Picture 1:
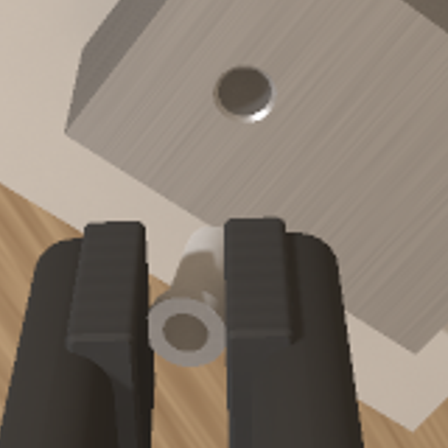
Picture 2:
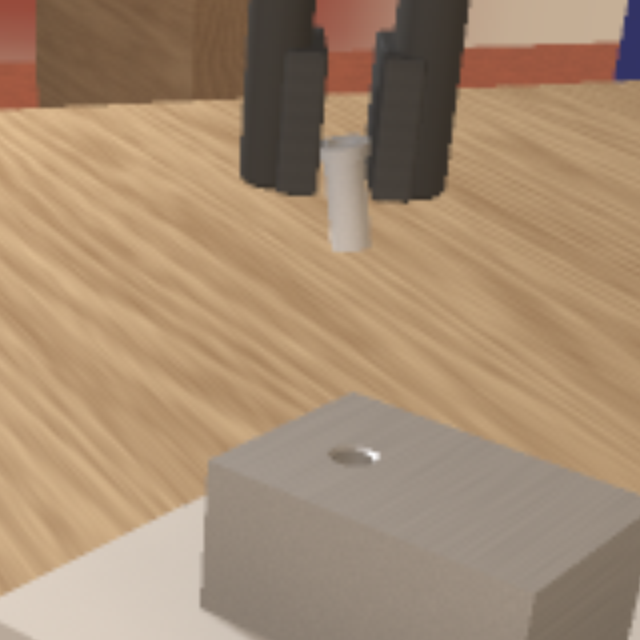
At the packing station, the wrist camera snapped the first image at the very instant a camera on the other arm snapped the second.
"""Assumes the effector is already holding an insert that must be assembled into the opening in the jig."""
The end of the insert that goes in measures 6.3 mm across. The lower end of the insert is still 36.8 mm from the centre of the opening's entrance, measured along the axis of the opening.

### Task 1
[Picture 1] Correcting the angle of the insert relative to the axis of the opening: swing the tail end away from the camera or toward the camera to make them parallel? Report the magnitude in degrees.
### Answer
Away, 1 degree

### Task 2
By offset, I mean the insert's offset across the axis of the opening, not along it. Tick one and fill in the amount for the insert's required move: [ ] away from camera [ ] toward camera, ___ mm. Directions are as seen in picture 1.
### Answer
Toward camera, 1.6 mm

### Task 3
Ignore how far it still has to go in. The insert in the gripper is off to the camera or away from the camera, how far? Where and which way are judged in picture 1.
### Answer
Away from the camera, 1.6 mm.

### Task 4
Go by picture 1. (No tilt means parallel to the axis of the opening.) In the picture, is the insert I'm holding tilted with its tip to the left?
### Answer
No

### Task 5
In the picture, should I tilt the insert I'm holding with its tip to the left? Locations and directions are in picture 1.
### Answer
Yes

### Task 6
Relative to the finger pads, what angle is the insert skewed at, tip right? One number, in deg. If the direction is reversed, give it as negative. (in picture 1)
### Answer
+10
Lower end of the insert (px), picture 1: (214, 250)
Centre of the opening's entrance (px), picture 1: (244, 94)
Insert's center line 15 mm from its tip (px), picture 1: (187, 326)
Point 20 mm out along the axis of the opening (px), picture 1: (247, 165)
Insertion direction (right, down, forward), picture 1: [-0.03, -0.48, 0.88]
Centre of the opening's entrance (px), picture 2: (353, 455)
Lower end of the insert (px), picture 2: (351, 246)
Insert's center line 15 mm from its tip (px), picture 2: (343, 149)
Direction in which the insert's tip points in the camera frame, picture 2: [0.11, 0.84, 0.54]
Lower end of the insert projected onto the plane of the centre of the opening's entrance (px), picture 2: (329, 458)
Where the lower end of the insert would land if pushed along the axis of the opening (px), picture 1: (215, 105)
